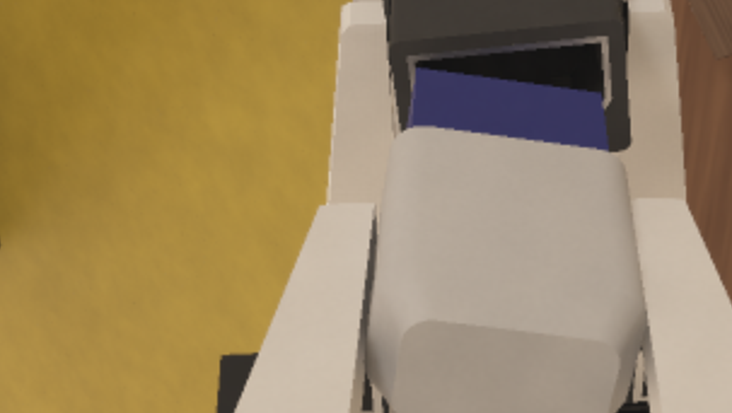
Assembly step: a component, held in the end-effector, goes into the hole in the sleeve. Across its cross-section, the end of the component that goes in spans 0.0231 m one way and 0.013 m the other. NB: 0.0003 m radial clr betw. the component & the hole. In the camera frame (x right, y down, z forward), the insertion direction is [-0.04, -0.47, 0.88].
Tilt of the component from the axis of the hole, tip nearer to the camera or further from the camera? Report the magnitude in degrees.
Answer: 0°

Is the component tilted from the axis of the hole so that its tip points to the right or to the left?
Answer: right

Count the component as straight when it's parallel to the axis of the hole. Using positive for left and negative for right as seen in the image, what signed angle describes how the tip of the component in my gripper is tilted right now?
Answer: -2°

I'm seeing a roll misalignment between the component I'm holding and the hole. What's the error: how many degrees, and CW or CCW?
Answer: 15° CW

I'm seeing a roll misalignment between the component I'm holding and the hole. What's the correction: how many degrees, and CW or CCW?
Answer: 15° CCW

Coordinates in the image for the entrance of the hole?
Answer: (512, 97)

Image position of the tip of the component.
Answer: (500, 123)

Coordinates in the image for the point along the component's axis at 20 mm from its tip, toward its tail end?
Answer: (502, 215)

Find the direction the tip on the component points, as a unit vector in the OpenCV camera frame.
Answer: [-0.01, -0.48, 0.88]

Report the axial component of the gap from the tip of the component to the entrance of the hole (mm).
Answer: 5

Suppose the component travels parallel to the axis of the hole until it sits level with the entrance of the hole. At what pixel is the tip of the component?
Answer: (499, 104)
